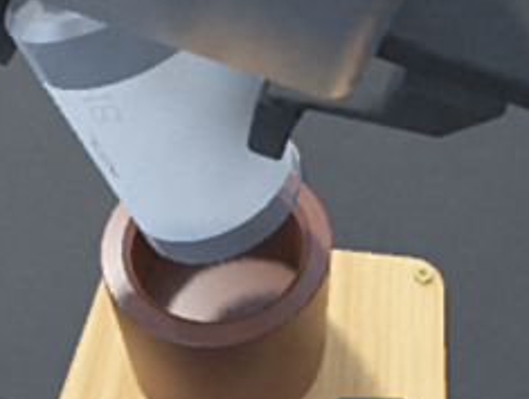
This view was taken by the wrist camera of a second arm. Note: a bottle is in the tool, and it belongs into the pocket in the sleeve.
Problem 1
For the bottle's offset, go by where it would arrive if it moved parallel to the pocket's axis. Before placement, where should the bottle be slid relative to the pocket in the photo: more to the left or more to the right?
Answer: It should be slid more to the left.
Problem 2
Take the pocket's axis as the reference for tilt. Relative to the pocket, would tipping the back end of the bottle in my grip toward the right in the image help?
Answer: Yes
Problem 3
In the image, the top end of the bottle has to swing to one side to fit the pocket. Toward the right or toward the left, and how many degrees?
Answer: Toward the right, 17°
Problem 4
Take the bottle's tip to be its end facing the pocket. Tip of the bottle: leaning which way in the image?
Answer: Right
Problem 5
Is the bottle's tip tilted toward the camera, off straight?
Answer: Yes.
